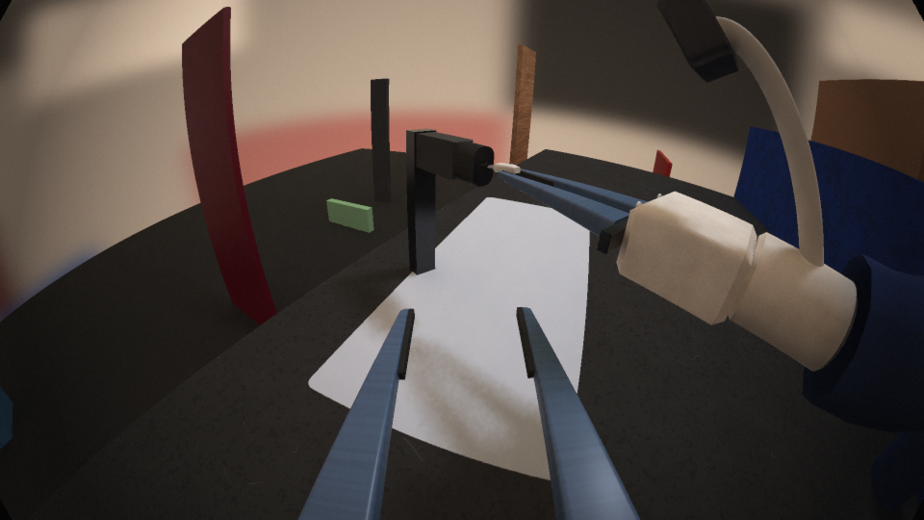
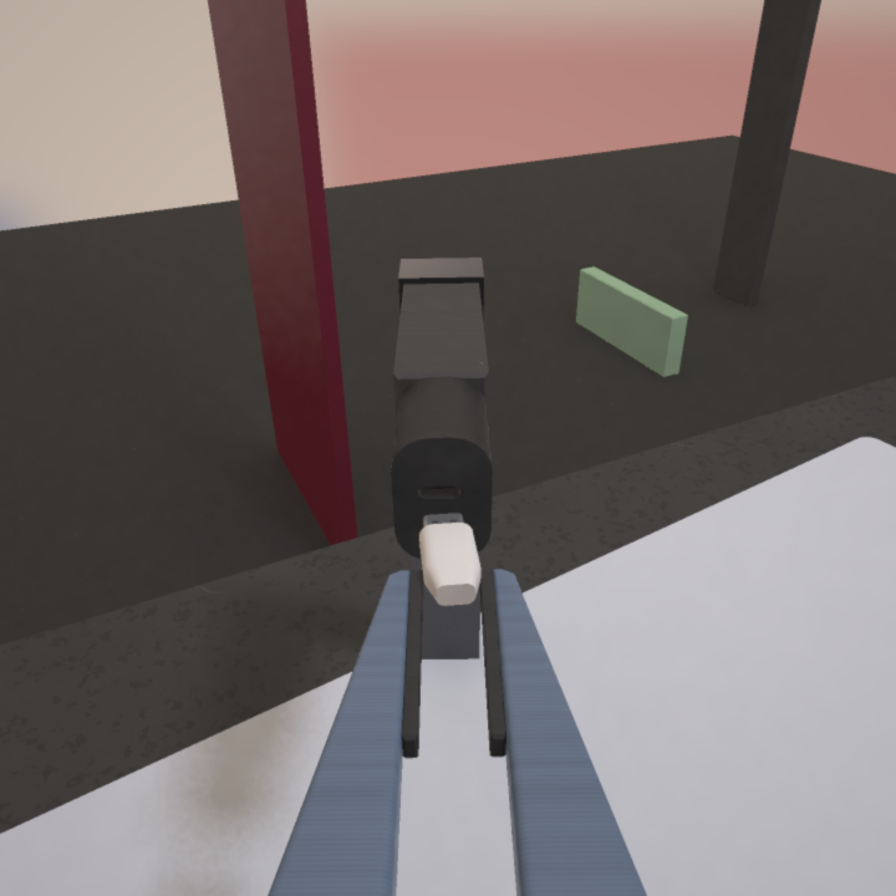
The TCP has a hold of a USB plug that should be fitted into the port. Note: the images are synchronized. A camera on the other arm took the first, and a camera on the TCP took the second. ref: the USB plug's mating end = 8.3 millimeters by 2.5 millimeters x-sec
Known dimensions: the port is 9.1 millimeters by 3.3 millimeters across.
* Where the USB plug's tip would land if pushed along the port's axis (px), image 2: (442, 495)
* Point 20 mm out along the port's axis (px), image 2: (439, 552)

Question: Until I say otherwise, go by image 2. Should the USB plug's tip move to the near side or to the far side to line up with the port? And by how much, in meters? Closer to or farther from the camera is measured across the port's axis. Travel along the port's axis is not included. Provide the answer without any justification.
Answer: 0.0008 m to the near side
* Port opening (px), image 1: (483, 163)

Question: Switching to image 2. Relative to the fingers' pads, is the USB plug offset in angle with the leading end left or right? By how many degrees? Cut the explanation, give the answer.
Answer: 5.2 deg left
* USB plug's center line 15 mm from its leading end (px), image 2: (449, 559)
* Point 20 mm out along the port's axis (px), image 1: (500, 168)
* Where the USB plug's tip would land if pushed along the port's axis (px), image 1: (484, 164)
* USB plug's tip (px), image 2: (442, 518)
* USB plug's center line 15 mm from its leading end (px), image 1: (505, 168)

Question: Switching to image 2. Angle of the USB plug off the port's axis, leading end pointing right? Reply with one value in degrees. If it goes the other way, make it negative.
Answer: -5.1

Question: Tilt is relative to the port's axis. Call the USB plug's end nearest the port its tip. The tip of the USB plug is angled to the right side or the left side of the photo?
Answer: It is angled to the left side.
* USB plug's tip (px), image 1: (491, 166)
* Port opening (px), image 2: (439, 492)

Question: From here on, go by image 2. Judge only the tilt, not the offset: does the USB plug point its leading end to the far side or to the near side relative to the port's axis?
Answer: Far side

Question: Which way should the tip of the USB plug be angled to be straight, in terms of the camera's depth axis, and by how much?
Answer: Toward the camera, 6.3°

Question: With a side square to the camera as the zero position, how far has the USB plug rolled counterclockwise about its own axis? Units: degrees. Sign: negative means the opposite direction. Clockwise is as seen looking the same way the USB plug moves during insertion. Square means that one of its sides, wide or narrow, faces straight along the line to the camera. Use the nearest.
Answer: -7.2
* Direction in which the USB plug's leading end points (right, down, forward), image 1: [-0.68, -0.29, 0.67]

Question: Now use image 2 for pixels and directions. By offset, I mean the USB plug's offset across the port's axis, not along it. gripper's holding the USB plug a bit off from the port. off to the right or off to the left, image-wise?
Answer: to the right

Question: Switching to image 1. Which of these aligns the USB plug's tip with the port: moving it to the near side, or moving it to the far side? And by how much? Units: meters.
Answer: 0.0009 m to the near side

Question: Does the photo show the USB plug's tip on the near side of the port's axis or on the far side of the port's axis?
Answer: Far side

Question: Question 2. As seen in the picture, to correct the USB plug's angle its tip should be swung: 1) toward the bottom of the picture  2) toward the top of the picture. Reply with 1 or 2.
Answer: 2

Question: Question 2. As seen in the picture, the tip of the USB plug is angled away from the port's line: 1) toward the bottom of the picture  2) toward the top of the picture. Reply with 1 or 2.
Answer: 1
